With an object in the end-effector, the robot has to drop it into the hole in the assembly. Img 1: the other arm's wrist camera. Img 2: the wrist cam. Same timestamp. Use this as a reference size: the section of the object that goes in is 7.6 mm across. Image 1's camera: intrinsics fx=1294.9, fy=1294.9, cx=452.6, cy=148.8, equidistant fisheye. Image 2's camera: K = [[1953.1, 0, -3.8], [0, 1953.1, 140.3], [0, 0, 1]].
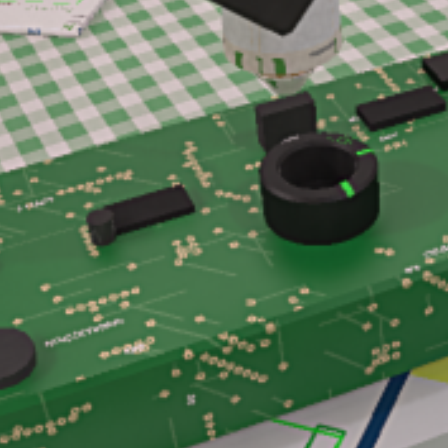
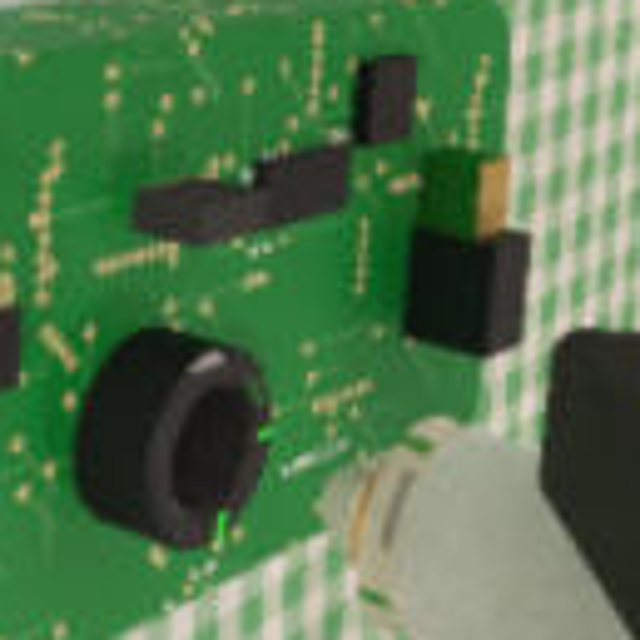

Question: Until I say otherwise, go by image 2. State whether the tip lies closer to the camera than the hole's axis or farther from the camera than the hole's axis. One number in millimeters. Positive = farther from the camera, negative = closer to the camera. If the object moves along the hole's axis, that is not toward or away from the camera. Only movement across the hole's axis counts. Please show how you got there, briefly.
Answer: Image 2: tip at [335, 496], hole at [215, 451]
Image 1: tip at [286, 86], hole at [318, 164]
Let g be the gap along the axis, d the offset away from image 2's camera, and s the offset downward in image 2
s ≈ 0.3 mm
In image 2 it looks 7.5 mm out along the axis: 0.85 g + 0.53 d = 7.5
In image 1 it looks -2.8 mm across the axis (right is positive): 1.0 d - 0.09 s = -2.8
Solving: g = 10.6 mm, d = -2.8 mm
Answer: -2.8
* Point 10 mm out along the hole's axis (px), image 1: [312, 89]
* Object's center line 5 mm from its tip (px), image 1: [283, 47]
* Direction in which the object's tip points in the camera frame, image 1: [0.00, 0.82, 0.57]
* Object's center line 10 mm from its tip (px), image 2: [487, 547]
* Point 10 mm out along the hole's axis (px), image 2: [349, 495]
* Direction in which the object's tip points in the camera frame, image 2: [-0.75, -0.17, 0.64]
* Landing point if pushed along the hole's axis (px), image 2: [192, 448]
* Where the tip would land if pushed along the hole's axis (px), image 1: [293, 166]
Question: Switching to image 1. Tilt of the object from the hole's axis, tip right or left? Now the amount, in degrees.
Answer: 0 degrees
